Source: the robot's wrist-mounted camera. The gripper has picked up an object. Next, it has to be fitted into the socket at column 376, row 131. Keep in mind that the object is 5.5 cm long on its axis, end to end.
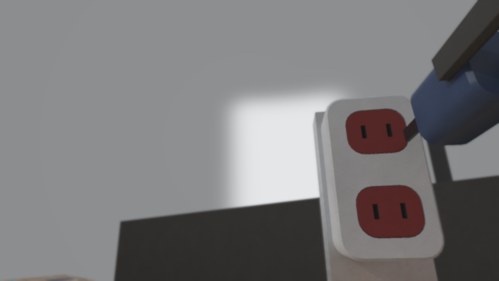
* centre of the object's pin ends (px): (418, 136)
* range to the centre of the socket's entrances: 16.8 cm
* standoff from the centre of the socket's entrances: 7 mm
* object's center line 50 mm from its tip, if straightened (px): (480, 86)
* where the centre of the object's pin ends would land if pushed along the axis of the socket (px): (413, 140)
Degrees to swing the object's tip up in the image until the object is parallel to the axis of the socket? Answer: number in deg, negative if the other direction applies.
+7
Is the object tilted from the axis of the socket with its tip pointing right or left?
left
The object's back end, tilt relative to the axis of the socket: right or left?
right
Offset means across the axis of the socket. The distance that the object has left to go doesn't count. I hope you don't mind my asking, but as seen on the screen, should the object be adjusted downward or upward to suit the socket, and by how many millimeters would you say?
Upward, 6 mm
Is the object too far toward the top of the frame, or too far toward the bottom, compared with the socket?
Too far toward the bottom
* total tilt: 8°
